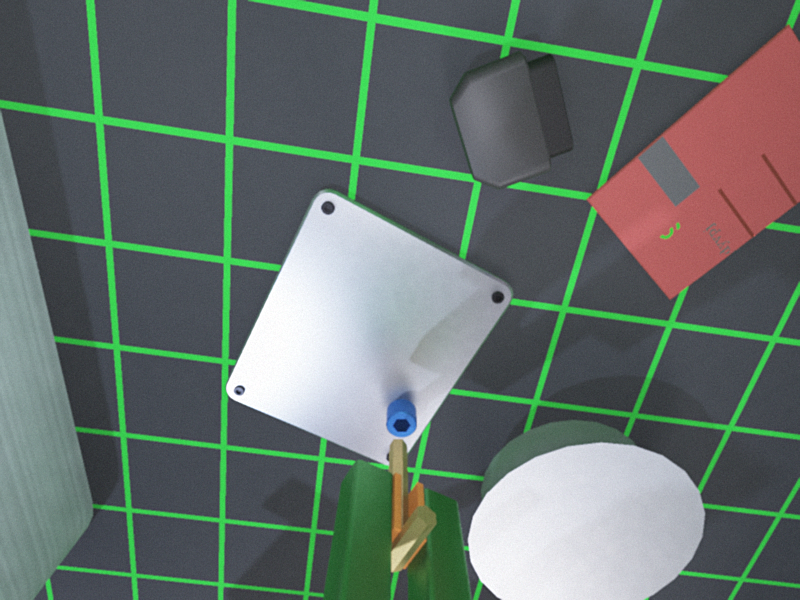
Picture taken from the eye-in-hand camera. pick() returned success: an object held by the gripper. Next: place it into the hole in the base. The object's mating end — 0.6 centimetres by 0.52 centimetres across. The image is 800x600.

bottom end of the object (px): (398, 444)
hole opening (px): (401, 425)
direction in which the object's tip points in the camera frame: [0.00, -0.37, 0.93]
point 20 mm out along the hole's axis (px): (401, 464)
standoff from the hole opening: 7.8 mm
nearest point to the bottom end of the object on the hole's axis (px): (401, 439)
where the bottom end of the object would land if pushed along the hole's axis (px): (398, 430)

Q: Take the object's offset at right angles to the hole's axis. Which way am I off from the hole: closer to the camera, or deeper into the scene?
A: Deeper into the scene.

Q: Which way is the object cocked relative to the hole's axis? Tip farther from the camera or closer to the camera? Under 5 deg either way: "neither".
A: neither
